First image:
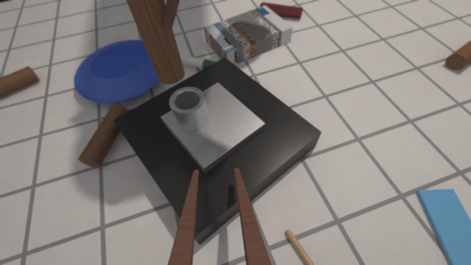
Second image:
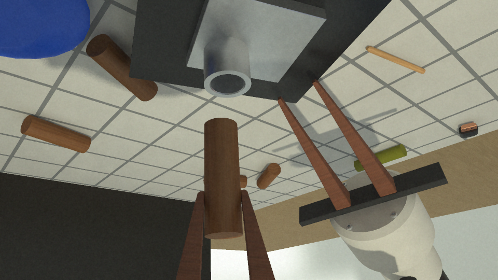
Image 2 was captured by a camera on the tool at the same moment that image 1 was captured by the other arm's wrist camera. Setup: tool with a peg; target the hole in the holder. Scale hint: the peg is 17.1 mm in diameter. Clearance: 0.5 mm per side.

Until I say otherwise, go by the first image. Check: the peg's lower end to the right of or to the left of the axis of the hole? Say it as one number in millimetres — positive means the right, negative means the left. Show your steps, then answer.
Leading end at [171, 74], hole at [187, 99]
Gap along the axis ≈ 23.4 mm
Pushed straight in, it lands at [180, 99]
Its miss has a component of 6.6 px to the left
Scale that way ≈ 1.41 px/mm
Offset = 6.6 / 1.41 = 4.7 mm
=> -4.7
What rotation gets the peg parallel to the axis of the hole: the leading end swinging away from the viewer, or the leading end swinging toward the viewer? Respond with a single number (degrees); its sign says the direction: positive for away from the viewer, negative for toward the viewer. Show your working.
If it were straight, the peg would be seen about 50° from end-on
It's seen about 50° from end-on
Its tail end leans 50 - 50 = 0°
=> 0
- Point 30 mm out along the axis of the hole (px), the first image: [176, 66]
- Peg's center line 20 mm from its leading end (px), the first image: [162, 48]
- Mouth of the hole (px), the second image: [227, 84]
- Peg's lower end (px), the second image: [220, 125]
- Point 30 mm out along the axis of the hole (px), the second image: [229, 134]
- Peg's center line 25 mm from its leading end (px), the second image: [222, 171]
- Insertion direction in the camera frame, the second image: [-0.06, -0.90, 0.43]
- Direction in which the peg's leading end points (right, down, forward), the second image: [-0.06, -0.90, 0.43]
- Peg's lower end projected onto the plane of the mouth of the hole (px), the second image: [219, 87]
